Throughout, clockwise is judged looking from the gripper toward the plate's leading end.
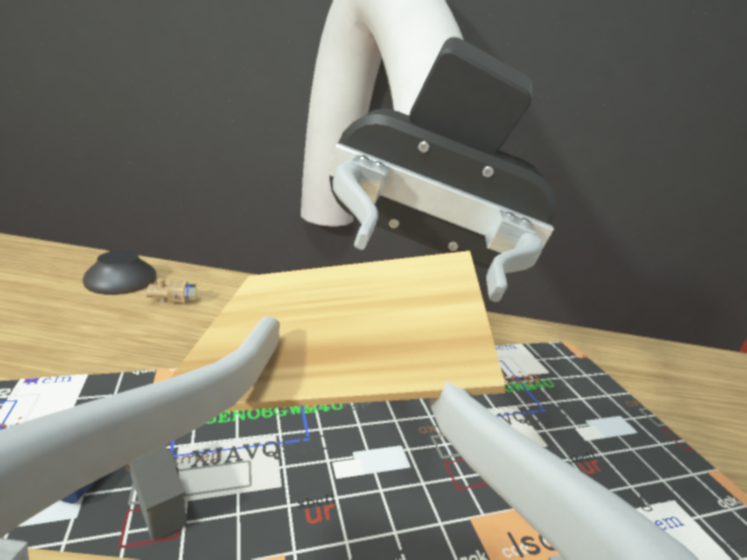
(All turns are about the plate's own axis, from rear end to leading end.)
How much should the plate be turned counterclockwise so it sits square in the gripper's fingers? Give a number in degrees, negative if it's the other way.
-16
